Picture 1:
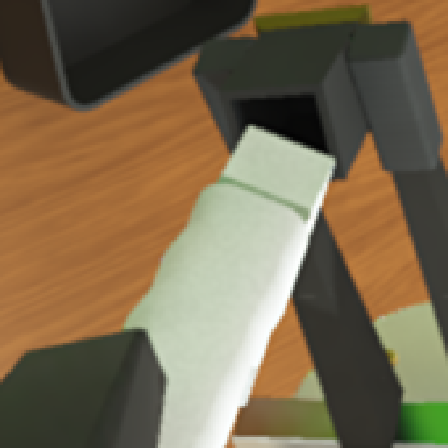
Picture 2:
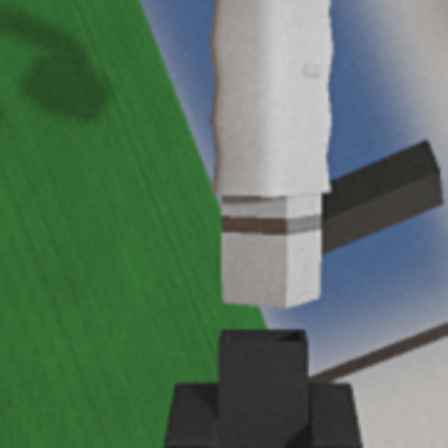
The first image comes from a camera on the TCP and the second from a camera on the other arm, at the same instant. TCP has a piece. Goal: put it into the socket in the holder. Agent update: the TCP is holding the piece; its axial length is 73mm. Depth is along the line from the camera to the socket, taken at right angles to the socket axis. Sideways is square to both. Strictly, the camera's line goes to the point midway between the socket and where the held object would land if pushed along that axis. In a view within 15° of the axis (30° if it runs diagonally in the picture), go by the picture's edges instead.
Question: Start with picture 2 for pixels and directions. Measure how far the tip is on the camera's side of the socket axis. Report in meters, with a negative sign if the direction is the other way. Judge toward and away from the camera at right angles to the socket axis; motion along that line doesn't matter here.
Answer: 0.003

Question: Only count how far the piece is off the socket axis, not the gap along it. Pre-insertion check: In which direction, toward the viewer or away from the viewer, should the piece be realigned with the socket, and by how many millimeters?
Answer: Away from the viewer, 3 mm

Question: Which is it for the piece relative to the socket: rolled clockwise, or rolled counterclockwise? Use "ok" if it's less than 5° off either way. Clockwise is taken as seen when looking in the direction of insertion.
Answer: Clockwise

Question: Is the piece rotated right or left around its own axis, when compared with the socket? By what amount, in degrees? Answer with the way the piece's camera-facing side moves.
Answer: 29° left

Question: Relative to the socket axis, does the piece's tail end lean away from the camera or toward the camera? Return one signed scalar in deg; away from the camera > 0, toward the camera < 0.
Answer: -2
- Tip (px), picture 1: [282, 175]
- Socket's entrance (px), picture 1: [282, 136]
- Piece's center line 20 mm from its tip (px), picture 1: [238, 262]
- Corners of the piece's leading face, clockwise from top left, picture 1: [252, 126], [333, 158], [311, 222], [233, 191]
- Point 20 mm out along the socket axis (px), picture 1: [237, 212]
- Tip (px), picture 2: [271, 300]
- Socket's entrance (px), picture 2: [263, 335]
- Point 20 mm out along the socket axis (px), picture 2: [263, 225]
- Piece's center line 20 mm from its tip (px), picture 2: [272, 186]
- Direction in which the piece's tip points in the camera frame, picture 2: [0.00, 0.96, 0.26]
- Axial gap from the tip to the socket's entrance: 0.007 m
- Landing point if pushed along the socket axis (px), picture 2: [271, 338]
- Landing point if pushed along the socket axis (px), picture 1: [296, 151]

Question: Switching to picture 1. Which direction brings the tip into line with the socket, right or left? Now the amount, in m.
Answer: 0.003 m left

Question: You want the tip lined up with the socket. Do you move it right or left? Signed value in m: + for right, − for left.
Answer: -0.003

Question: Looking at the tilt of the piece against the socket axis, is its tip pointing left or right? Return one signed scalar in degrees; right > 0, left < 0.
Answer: -1
